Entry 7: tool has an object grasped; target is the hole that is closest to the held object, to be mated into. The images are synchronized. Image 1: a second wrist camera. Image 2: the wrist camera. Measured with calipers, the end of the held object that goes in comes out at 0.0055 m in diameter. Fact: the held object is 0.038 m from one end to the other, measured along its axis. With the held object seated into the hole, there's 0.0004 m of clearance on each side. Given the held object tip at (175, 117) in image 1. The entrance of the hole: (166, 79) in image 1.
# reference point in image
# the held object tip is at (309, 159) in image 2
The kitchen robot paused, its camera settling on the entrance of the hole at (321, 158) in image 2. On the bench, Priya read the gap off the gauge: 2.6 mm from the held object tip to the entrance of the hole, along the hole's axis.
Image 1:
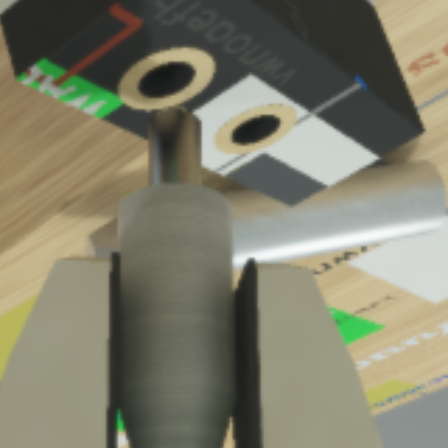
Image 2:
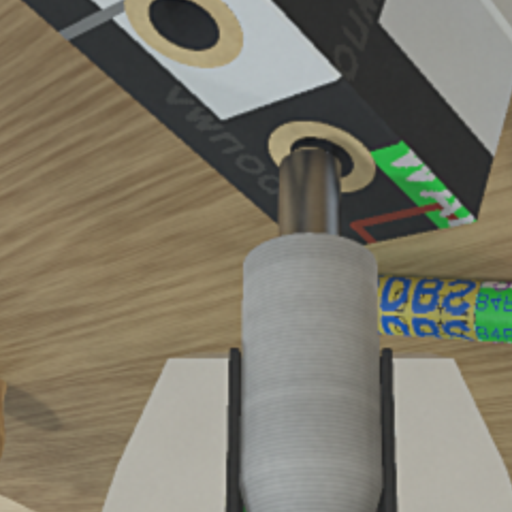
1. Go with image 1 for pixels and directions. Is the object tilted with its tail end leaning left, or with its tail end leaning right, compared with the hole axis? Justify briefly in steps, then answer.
Leading end at (175, 117)
30 mm back along its center line: (176, 389)
If it were straight, that would be at (261, 380)
The difference has a component of 83.1 px left
At about 10.44 px/mm, that's 83.1 / 10.44 = 8.0 mm
Its tail end leans asin(8.0 / 30) = 15° that way, so its leading end points right
Answer: left
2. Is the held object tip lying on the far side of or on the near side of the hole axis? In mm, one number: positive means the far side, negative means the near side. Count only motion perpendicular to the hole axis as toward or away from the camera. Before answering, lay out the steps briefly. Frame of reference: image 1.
Image 1: leading end at (175, 117), hole at (166, 79)
Image 2: leading end at (309, 159), hole at (321, 158)
Let g be the gap along the axis, d the offset away from image 1's camera, and s the offset to the right in image 1
s ≈ -0.4 mm
In image 1 it looks 3.9 mm out along the axis: 0.85 g + 0.53 d = 3.9
In image 2 it looks 0.5 mm out along the axis: 0.83 g - 0.51 d + 0.23 s = 0.5
Solving: g = 2.6 mm, d = 3.1 mm
Answer: 3.1
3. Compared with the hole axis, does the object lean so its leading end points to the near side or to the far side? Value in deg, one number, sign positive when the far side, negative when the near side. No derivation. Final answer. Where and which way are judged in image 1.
4
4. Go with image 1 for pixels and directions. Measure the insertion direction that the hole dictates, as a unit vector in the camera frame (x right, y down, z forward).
[-0.27, -0.92, 0.29]
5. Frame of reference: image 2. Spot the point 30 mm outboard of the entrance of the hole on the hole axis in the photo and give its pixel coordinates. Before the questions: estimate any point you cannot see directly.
(226, 448)
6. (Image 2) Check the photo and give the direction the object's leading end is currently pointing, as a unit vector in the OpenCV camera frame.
[0.00, -0.94, 0.33]
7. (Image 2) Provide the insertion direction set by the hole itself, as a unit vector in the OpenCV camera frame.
[0.28, -0.91, 0.32]
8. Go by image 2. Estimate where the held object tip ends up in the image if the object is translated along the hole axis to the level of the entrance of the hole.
(317, 136)
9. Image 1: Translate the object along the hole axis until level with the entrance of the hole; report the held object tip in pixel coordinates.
(168, 96)
